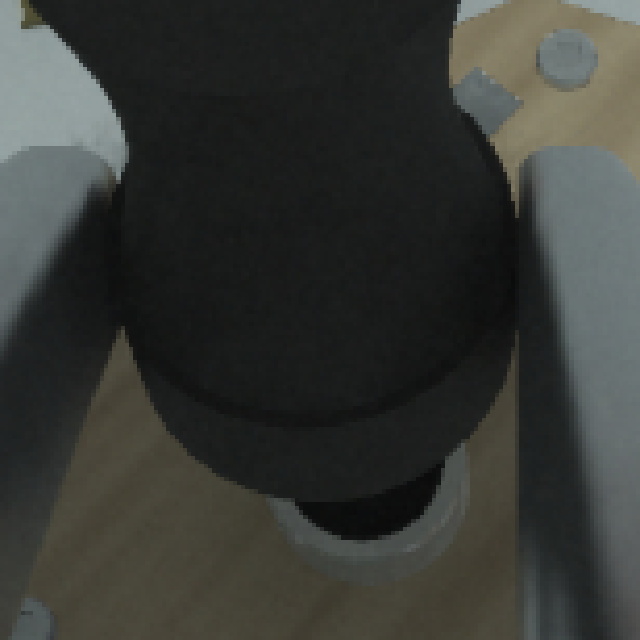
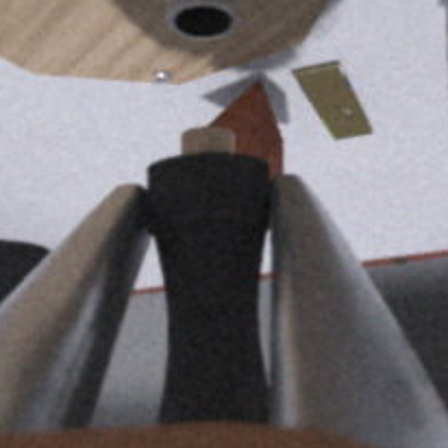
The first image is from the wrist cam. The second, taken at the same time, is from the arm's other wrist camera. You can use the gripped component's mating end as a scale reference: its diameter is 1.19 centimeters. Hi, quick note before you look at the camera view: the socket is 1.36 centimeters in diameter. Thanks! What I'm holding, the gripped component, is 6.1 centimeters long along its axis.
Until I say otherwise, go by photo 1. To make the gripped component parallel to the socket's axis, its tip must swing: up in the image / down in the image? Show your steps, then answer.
Tip at [334, 362]
30 mm back along its center line: [299, 171]
If it were straight, that would be at [291, 217]
The difference has a component of 47.0 px up in the image
At about 15.56 px/mm, that's 47.0 / 15.56 = 3.0 mm
Its back end leans asin(3.0 / 30) = 6° that way, so its tip points down in the image
Final answer: up
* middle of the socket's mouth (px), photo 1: [363, 460]
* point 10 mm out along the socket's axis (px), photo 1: [354, 429]
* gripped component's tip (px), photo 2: [207, 134]
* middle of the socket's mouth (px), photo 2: [203, 22]
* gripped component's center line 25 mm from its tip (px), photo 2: [211, 247]
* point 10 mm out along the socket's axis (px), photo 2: [204, 59]
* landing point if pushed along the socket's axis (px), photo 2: [203, 21]
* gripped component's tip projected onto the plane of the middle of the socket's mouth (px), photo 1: [363, 461]
